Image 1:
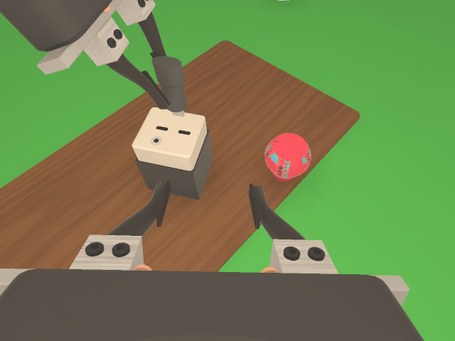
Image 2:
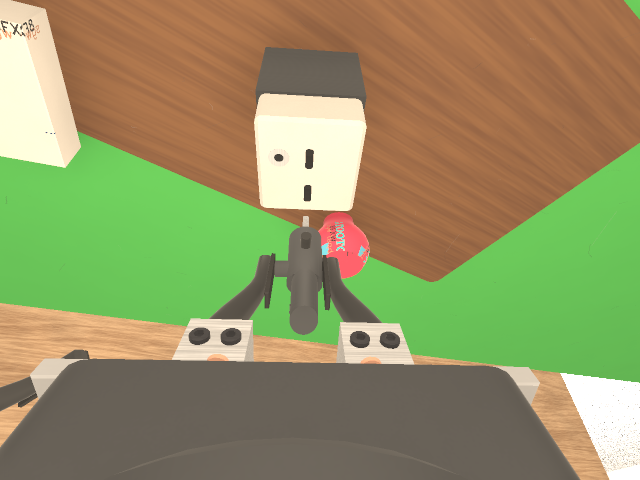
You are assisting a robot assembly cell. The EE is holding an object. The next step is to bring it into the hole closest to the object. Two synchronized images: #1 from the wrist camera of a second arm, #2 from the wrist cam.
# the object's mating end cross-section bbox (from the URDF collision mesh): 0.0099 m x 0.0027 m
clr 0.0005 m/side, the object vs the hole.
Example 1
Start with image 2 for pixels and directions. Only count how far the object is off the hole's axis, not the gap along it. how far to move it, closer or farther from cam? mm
farther, 1.2 mm
